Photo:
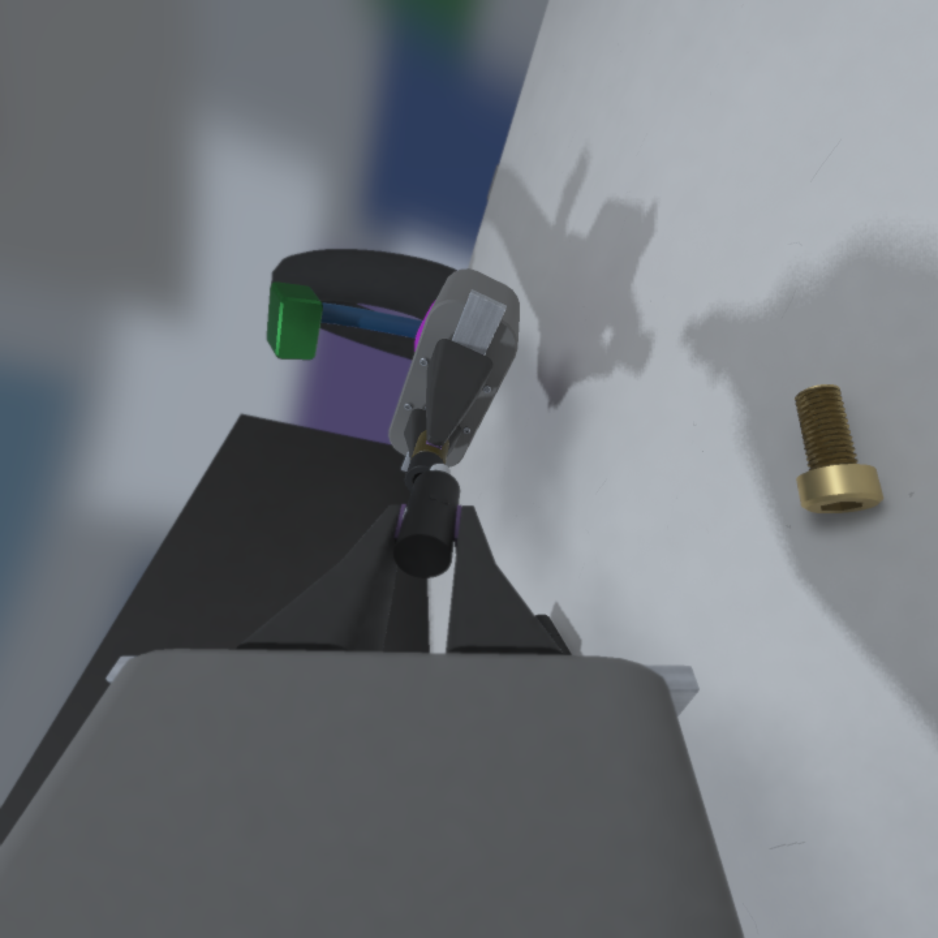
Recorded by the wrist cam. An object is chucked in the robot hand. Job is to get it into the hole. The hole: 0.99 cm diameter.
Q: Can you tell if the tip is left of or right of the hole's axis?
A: right
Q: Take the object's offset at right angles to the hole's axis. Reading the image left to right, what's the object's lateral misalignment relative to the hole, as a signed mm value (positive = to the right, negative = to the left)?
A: +6.4 mm
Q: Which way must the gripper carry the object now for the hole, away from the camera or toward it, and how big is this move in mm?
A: Away from the camera, 19.0 mm.
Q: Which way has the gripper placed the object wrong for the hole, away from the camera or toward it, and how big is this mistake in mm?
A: Toward the camera, 19.0 mm.
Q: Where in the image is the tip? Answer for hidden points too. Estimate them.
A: x=440, y=472
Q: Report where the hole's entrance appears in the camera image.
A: x=423, y=482
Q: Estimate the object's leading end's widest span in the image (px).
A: 20 px
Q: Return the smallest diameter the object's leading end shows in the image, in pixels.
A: 17 px
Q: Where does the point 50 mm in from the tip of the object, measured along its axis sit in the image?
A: x=422, y=556
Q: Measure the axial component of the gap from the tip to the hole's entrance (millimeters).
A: 18.6 mm
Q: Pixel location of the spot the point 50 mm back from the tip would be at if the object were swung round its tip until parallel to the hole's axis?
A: x=422, y=556
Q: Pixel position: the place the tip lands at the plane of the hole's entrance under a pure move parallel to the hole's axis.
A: x=445, y=450
